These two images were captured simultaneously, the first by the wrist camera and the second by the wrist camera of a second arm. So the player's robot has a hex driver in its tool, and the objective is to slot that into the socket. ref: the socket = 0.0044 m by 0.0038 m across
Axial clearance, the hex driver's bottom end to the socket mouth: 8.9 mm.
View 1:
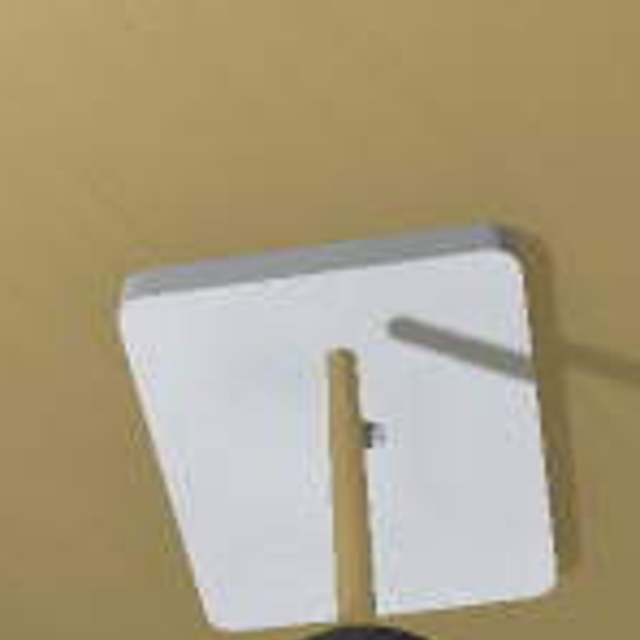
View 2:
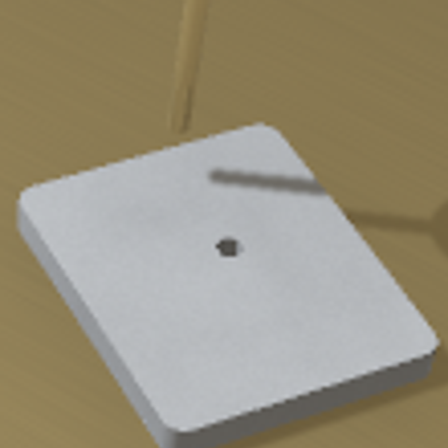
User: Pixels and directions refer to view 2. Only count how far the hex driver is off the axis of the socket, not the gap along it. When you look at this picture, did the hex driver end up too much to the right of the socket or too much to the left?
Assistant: left

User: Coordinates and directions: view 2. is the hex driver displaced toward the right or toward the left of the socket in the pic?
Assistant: toward the left

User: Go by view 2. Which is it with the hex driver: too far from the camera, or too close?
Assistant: Too far from the camera, 15.2 mm.

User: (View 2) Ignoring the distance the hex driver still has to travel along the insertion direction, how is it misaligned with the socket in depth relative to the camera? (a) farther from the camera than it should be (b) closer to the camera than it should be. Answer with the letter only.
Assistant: a

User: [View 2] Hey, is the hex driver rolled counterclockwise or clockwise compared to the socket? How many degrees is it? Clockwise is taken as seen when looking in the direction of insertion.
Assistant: Can't tell exactly from this view: probably between 17° clockwise and 25° counterclockwise. I'd look again from closer, or from another side.

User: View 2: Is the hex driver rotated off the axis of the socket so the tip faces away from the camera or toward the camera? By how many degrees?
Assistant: 1° toward

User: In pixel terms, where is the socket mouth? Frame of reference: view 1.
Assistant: (369, 435)

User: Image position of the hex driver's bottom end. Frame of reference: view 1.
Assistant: (341, 358)

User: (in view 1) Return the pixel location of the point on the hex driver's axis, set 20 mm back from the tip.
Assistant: (349, 487)

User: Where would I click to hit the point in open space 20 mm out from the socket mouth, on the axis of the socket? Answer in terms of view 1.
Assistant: (370, 556)

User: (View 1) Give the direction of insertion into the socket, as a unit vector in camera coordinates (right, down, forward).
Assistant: [0.04, -0.54, 0.84]

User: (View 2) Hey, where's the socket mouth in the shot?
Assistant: (229, 247)

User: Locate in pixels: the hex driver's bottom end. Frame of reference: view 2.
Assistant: (177, 128)

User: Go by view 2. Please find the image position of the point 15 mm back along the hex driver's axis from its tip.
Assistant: (189, 52)

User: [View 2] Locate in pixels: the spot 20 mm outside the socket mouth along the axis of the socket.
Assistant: (243, 147)

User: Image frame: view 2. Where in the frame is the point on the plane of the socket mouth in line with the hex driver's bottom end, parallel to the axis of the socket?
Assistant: (172, 171)

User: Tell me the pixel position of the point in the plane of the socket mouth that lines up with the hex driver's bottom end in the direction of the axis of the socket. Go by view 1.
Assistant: (341, 309)

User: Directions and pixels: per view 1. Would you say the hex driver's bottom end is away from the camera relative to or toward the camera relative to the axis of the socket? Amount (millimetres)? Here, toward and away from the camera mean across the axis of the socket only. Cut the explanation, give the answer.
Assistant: 17.9 mm toward

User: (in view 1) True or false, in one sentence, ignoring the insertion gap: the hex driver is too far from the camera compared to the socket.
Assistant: False, it is not too far from the camera.
